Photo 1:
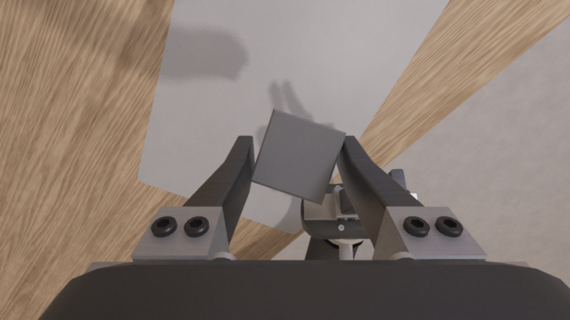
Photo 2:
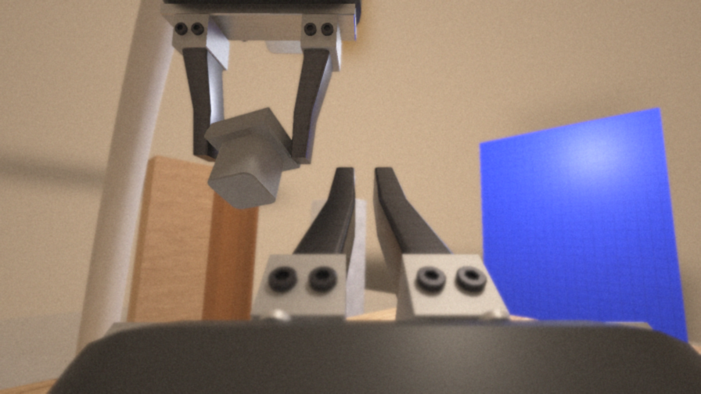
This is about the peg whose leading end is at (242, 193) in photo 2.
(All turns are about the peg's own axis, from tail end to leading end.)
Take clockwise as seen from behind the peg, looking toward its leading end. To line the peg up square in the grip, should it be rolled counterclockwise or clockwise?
counterclockwise

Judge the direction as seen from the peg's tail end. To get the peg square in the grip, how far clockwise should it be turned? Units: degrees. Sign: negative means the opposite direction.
-19
